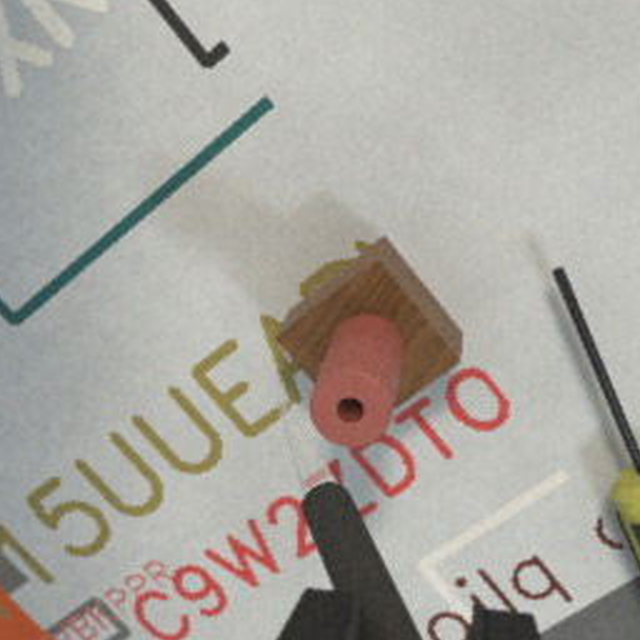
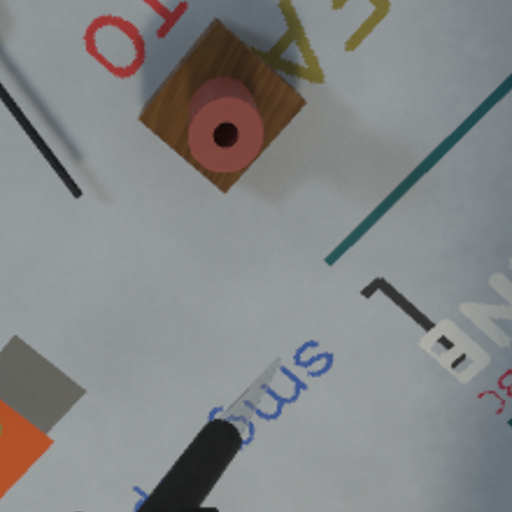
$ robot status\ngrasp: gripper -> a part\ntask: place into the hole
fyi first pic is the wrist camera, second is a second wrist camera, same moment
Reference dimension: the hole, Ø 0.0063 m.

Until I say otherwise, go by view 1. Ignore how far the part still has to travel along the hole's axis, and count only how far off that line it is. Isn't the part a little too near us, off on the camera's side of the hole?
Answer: Yes
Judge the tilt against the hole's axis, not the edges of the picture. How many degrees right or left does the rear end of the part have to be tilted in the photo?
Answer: 20° left.
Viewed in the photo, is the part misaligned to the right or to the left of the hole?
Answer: Left
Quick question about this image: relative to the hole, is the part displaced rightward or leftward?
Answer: It's displaced leftward.
